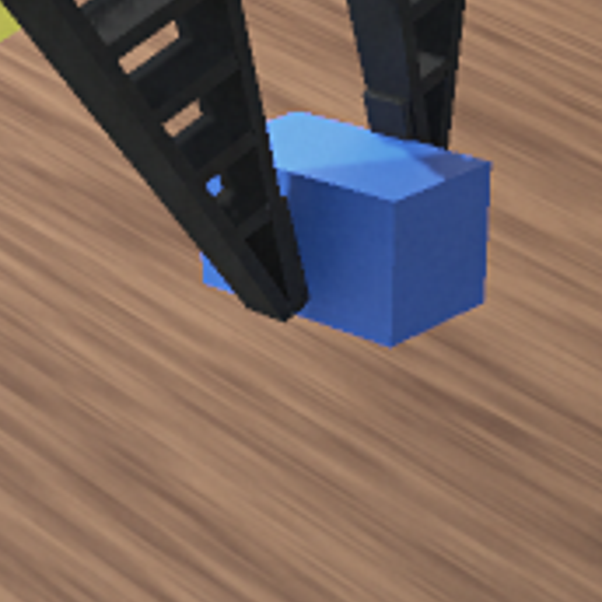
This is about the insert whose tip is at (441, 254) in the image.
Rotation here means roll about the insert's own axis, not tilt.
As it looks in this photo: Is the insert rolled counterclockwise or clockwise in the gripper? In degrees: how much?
17° clockwise
